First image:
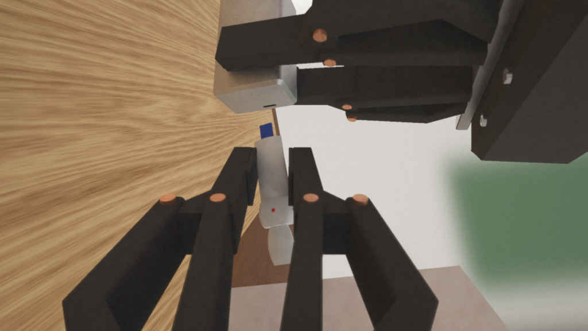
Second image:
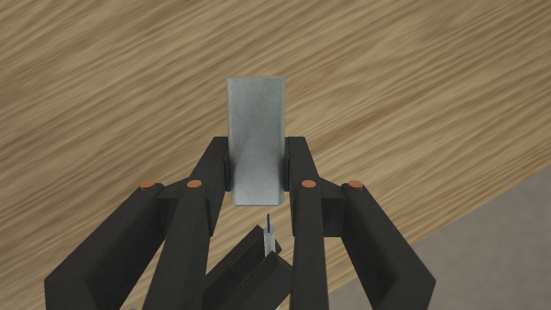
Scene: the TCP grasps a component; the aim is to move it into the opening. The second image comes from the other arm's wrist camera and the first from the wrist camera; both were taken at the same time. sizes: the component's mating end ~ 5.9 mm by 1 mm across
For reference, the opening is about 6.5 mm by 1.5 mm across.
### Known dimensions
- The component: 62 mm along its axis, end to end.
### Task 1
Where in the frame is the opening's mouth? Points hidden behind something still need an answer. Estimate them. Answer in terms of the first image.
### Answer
x=269, y=105
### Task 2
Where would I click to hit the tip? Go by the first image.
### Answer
x=265, y=124
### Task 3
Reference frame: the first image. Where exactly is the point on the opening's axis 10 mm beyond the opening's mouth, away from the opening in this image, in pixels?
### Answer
x=269, y=125
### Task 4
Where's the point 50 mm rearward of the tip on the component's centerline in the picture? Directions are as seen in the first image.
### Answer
x=279, y=234
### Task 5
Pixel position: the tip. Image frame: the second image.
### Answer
x=268, y=215
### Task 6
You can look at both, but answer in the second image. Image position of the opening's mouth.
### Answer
x=274, y=195
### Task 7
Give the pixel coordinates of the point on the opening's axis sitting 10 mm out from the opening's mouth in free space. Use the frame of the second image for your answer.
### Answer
x=274, y=214
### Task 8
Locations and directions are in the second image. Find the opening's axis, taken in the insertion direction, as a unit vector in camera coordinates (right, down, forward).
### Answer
[0.00, -0.96, -0.29]
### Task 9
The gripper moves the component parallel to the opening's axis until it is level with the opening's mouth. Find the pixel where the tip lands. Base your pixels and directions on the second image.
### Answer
x=267, y=194
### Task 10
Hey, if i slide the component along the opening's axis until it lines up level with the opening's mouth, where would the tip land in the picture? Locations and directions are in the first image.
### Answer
x=266, y=103
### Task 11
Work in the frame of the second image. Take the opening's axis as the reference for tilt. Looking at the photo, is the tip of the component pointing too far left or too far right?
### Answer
It's pointing too far left.
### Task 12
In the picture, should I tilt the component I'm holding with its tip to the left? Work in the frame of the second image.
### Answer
No
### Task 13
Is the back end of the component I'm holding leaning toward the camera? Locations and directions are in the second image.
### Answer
Yes.
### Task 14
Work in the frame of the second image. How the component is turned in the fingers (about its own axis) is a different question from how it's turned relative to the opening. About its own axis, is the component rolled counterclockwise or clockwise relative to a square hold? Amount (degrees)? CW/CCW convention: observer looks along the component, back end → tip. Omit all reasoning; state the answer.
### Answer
counterclockwise, 20.8°
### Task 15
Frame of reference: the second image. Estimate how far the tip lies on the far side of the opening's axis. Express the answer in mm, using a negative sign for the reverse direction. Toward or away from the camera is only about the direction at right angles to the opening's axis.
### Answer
1
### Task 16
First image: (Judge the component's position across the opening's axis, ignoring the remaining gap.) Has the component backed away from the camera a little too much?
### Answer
No
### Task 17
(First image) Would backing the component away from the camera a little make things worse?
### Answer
No
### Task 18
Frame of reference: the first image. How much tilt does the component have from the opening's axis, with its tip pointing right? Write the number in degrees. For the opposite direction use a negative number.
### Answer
-8.1
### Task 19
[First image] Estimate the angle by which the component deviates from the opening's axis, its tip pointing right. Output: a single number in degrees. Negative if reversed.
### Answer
-8.1
